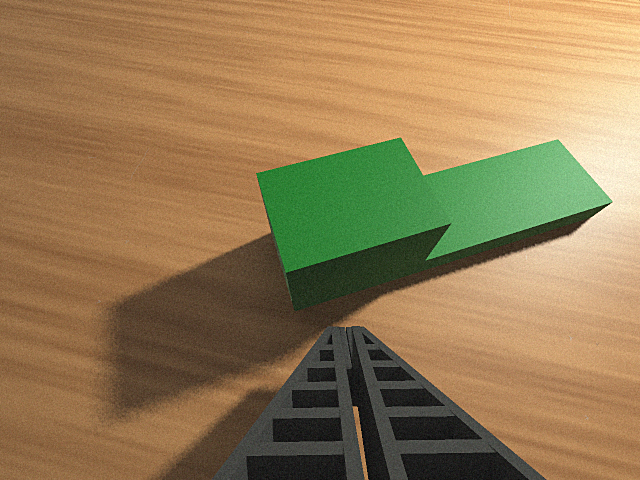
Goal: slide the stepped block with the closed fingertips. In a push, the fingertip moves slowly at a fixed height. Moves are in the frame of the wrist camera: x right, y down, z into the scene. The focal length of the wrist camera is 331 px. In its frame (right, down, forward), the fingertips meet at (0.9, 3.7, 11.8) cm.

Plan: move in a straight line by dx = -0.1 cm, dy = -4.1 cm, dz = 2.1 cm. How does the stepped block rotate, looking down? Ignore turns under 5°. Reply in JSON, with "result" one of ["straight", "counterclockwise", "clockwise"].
{"result": "clockwise"}
